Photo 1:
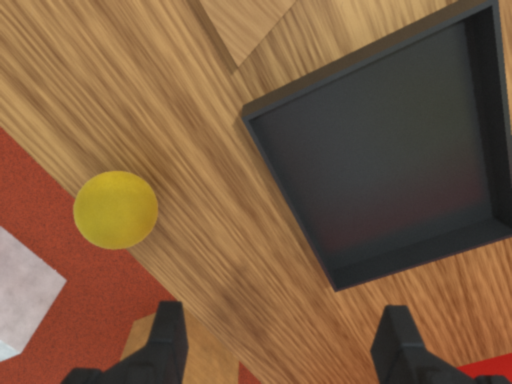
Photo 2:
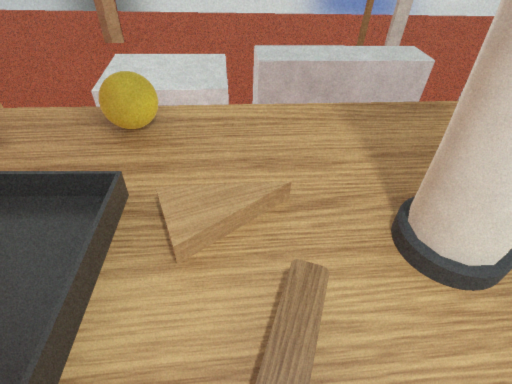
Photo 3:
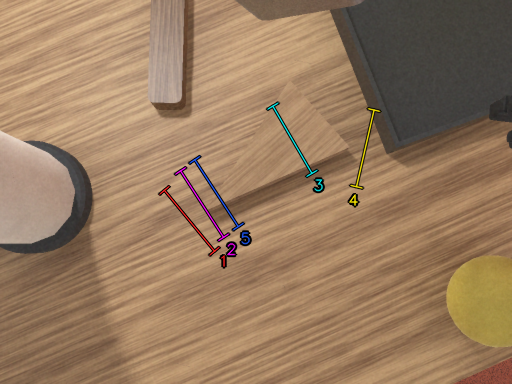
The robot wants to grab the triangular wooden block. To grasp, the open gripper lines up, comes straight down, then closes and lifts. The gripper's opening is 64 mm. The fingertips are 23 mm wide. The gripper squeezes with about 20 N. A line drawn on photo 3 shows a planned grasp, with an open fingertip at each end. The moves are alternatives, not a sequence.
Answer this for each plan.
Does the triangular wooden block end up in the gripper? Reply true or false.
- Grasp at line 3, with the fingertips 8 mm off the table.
false
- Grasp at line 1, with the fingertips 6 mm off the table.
false
